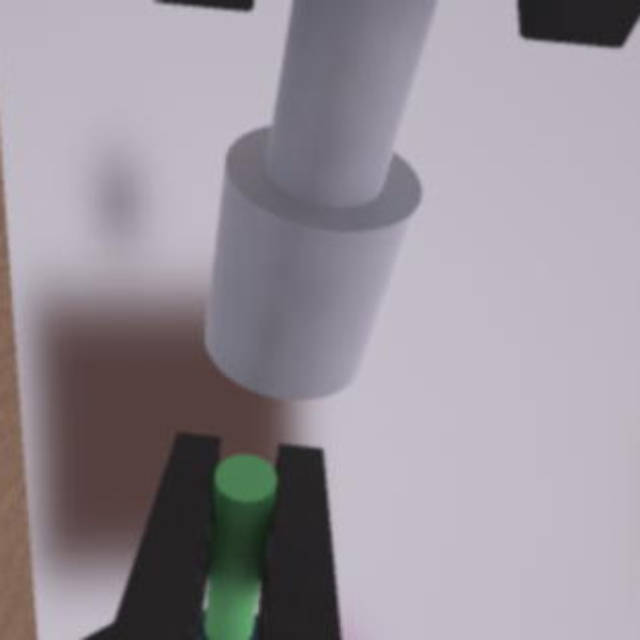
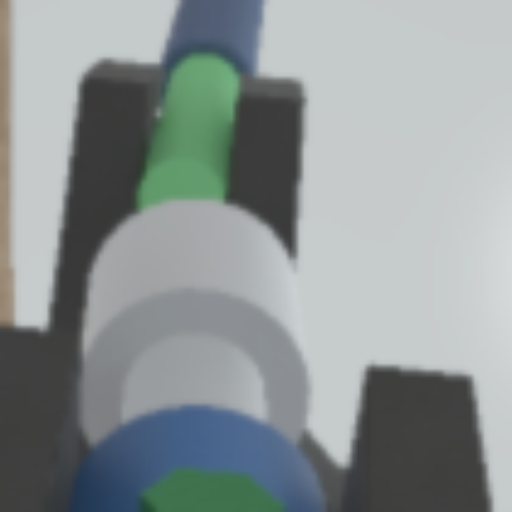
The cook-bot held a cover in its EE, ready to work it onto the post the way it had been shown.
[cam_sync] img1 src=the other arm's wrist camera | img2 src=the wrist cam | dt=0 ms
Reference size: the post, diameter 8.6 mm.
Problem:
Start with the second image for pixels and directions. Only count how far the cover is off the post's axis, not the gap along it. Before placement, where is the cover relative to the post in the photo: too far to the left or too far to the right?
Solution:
It's too far to the right.

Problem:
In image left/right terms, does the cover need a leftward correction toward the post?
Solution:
Yes

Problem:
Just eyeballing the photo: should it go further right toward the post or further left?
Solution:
It should go further left.

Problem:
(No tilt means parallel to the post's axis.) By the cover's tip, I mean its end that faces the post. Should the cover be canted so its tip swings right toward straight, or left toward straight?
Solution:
Right

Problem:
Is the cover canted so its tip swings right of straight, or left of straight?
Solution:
Left
